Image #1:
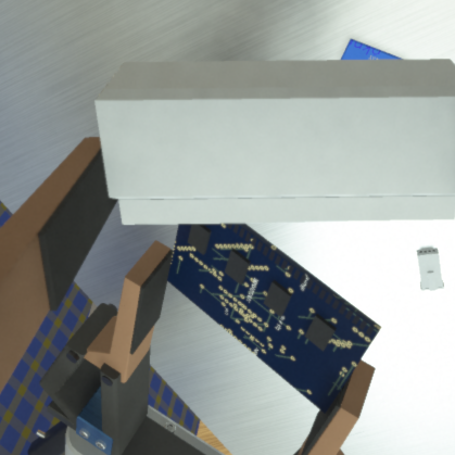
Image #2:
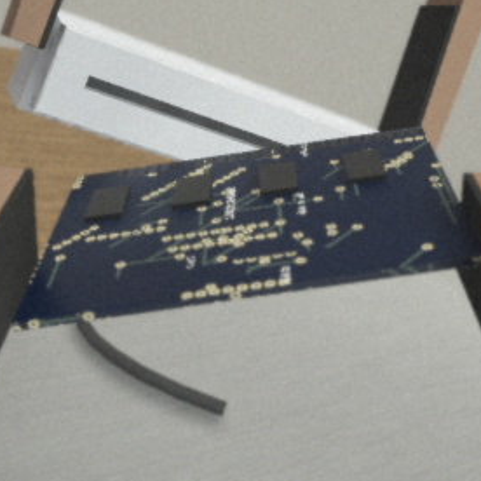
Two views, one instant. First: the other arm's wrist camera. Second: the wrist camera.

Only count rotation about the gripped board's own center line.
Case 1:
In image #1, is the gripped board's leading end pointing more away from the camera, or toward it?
toward
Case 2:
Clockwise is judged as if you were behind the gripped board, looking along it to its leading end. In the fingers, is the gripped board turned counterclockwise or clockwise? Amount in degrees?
counterclockwise, 10°
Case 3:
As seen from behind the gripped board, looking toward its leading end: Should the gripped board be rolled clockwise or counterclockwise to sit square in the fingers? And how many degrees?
clockwise, 10°
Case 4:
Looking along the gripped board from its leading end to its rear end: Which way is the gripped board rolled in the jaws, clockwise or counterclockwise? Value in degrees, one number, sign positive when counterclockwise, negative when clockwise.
-10
